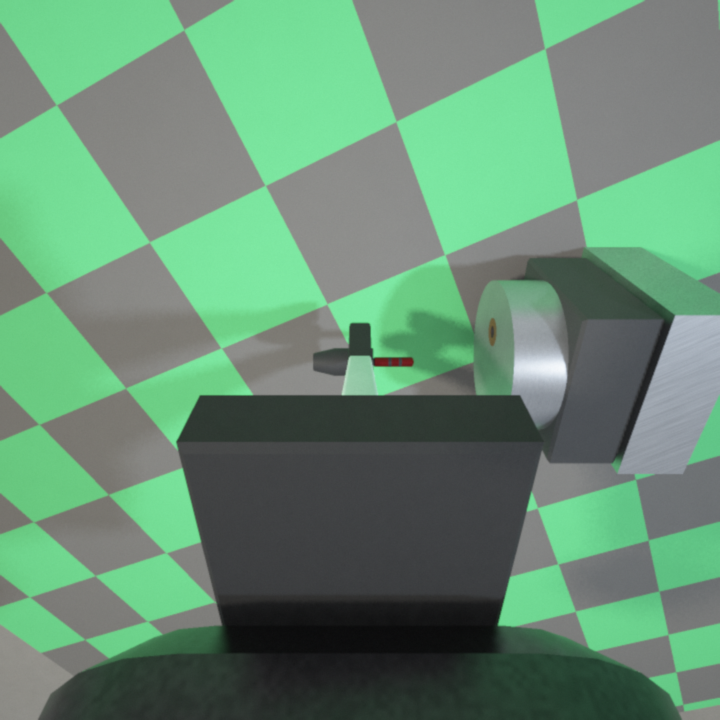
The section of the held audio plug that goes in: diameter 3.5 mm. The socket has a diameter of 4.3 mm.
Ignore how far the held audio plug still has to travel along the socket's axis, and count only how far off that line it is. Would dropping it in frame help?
No

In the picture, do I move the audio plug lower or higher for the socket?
Move it higher in the picture.

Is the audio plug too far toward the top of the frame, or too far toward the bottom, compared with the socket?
Too far toward the bottom
